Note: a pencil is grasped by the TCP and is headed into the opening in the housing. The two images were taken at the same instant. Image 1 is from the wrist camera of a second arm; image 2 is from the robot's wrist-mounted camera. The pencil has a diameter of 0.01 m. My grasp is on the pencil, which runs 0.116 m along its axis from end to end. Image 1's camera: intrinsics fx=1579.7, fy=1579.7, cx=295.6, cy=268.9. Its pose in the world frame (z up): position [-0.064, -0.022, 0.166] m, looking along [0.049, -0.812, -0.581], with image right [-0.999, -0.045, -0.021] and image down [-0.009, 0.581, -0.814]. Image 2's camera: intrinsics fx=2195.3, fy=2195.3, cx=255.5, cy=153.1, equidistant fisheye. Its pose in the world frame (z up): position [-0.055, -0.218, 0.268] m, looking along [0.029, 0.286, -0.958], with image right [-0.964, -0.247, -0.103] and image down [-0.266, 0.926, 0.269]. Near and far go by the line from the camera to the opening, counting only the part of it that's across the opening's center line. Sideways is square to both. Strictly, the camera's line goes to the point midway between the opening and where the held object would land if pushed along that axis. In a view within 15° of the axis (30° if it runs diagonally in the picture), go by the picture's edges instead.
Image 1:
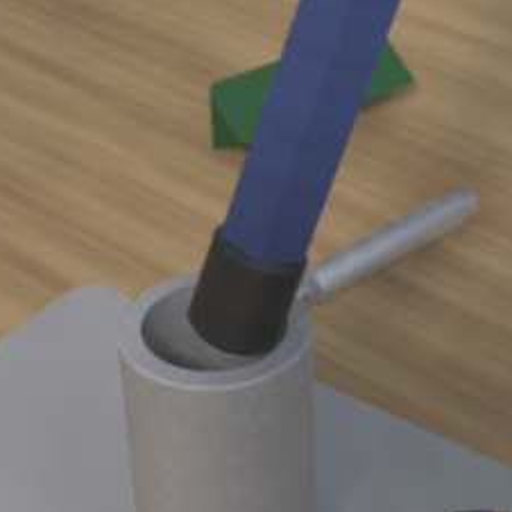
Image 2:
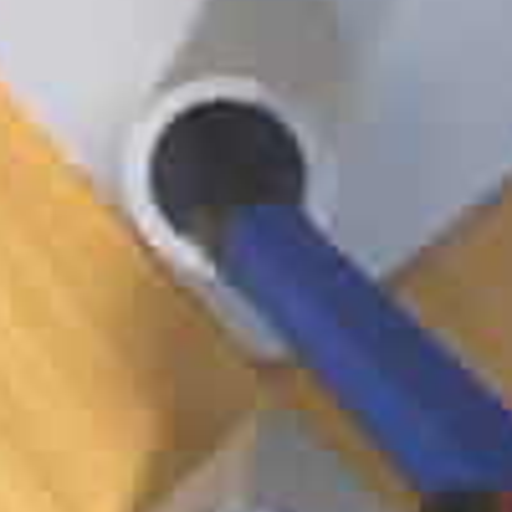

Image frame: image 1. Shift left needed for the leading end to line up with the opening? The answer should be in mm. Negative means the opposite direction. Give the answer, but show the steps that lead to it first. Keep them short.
Leading end at (230, 332), opening at (214, 325)
Gap along the axis ≈ 1.5 mm
Pushed straight in, it lands at (231, 344)
Its miss has a component of 15.5 px right
Scale that way ≈ 9.52 px/mm
Offset = 15.5 / 9.52 = 1.6 mm
Answer: 1.6
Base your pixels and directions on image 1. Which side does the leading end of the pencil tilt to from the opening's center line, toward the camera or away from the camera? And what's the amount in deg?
Toward, 5°
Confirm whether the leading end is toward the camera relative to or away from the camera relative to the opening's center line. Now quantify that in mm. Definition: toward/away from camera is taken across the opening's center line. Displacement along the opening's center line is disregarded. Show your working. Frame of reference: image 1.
Image 1: leading end at (230, 332), opening at (214, 325)
Image 2: leading end at (237, 217), opening at (226, 176)
Let g be the gap along the axis, d the offset away from image 1's camera, and s the offset to the right in image 1
s ≈ 1.6 mm
In image 1 it looks -0.9 mm out along the axis: 0.79 g + 0.61 d = -0.9
In image 2 it looks 3.3 mm out along the axis: 0.3 g - 0.92 d - 0.24 s = 3.3
Solving: g = 1.6 mm, d = -3.5 mm
Answer: Toward, 3.5 mm
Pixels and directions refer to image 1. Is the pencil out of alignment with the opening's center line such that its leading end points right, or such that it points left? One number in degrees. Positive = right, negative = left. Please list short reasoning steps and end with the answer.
Leading end at (230, 332)
30 mm back along its center line: (322, 75)
If it were straight, that would be at (216, 77)
The difference has a component of 107.2 px right
At about 10.64 px/mm, that's 107.2 / 10.64 = 10.1 mm
Its rear end leans asin(10.1 / 30) = 20° that way, so its leading end points left
Answer: -20
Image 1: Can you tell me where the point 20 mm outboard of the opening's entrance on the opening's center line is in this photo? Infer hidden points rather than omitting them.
(204, 164)
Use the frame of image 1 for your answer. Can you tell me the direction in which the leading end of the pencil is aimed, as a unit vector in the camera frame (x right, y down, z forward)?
[-0.31, 0.83, 0.46]
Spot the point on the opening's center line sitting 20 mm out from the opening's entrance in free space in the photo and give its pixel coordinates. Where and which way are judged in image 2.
(200, 238)
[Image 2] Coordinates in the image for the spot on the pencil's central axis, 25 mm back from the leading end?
(305, 288)
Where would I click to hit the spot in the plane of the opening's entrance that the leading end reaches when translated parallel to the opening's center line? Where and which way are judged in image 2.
(238, 212)
